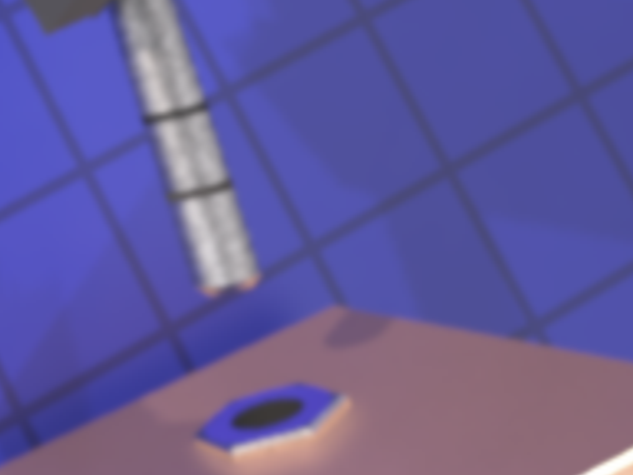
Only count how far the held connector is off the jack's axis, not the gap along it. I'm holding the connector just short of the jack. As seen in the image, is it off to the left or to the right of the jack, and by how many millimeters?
To the right, 1.6 mm

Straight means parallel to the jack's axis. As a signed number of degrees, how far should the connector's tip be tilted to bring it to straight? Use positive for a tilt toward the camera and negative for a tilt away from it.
-5°

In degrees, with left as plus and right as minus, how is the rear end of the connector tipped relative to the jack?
-7°

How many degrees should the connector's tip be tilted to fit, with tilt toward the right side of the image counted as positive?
7°

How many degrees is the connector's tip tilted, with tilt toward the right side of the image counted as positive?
-7°
